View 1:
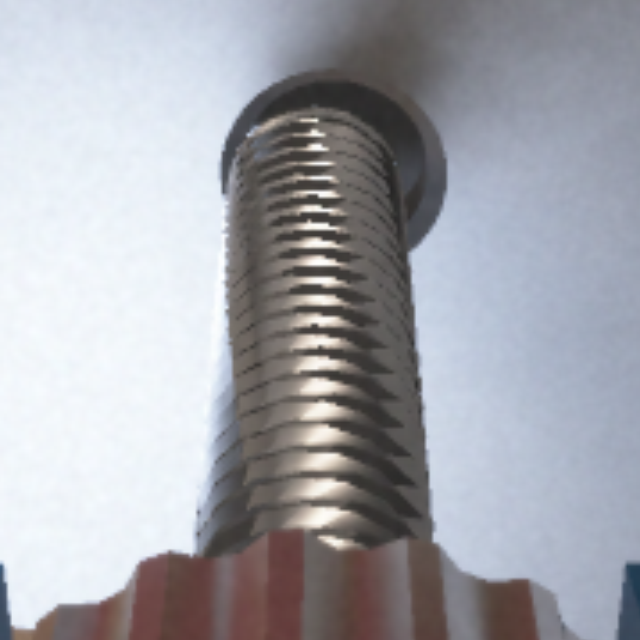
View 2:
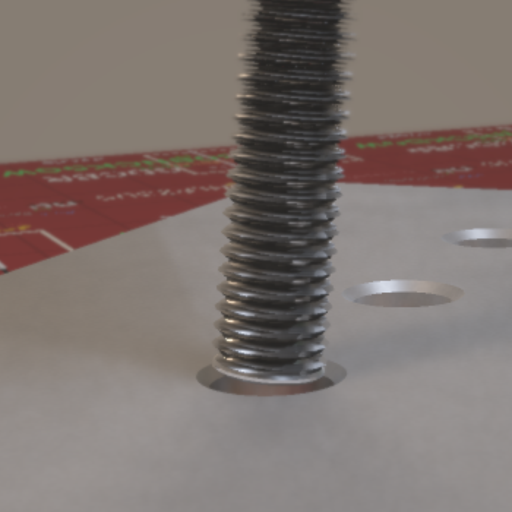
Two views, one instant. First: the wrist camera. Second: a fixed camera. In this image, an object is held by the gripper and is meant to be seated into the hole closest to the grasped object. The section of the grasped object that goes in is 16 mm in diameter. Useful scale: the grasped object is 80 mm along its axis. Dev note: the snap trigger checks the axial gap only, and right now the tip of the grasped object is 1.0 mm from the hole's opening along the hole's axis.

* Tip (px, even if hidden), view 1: [314, 180]
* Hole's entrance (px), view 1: [333, 176]
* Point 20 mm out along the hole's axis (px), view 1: [324, 278]
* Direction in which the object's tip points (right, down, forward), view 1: [0.00, -0.45, 0.90]
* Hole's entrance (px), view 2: [271, 374]
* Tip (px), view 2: [267, 370]
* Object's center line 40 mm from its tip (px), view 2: [294, 75]
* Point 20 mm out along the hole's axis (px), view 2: [267, 230]
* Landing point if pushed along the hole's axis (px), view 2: [268, 377]
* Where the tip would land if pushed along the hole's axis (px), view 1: [315, 176]
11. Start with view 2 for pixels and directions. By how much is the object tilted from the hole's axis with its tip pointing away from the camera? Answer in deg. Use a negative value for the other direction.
-0.8
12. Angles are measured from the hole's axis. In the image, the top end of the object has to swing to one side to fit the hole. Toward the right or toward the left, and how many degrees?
Toward the left, 6.3°
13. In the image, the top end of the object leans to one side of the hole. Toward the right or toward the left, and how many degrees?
Toward the right, 6.3°
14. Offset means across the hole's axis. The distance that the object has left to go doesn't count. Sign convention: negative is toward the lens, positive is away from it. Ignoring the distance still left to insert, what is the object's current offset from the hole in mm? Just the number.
-2
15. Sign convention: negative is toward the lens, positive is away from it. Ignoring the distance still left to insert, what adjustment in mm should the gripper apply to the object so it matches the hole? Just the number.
2
